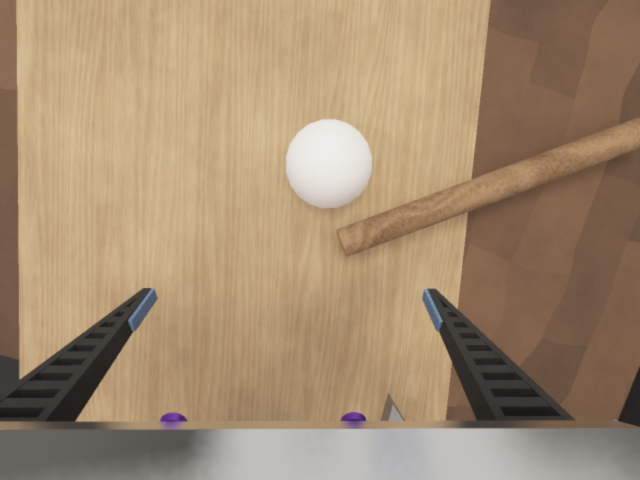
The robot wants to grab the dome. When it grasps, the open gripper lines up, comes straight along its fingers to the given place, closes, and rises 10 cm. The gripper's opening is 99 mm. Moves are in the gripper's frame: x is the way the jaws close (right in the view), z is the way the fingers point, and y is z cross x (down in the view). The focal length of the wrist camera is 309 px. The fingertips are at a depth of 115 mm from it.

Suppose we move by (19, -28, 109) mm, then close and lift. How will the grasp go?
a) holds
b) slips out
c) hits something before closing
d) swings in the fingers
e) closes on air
b

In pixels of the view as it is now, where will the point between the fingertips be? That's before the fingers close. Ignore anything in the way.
(331, 147)

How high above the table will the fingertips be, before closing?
25 mm
